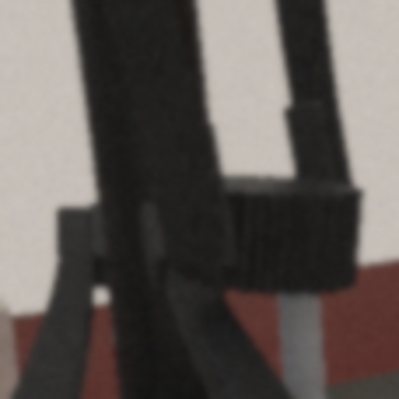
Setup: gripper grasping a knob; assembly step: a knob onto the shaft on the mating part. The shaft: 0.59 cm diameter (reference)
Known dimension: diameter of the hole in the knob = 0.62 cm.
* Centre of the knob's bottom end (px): (266, 276)
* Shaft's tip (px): (298, 293)
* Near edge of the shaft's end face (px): (299, 296)
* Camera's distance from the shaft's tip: 14.5 cm
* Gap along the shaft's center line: 2.1 mm
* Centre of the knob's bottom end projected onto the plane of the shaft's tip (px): (267, 290)

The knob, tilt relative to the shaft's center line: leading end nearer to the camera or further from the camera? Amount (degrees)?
Further, 1°

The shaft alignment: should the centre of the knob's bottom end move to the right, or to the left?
Right

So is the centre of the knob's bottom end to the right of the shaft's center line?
No

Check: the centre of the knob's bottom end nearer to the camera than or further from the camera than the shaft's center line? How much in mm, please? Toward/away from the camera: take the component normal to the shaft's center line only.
Unclear from this view: probably between 5.0 mm nearer and 6.0 mm further. I'd look again from closer, or from another side.
